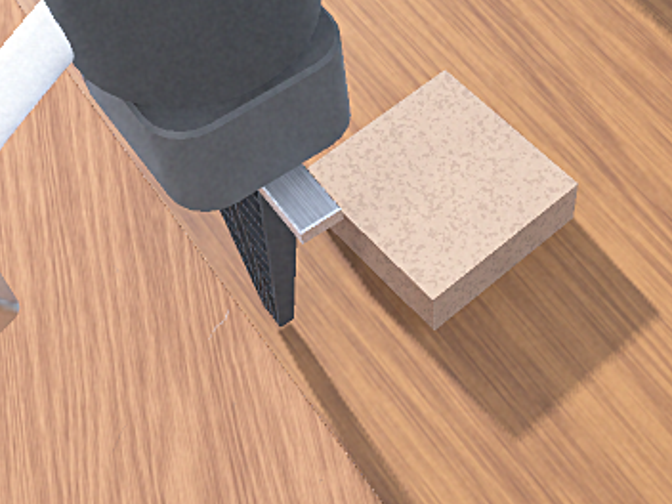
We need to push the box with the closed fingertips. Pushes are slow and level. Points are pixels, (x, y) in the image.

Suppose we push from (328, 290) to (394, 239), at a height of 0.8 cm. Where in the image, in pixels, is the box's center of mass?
(439, 195)

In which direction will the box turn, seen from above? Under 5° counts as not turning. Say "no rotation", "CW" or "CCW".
no rotation
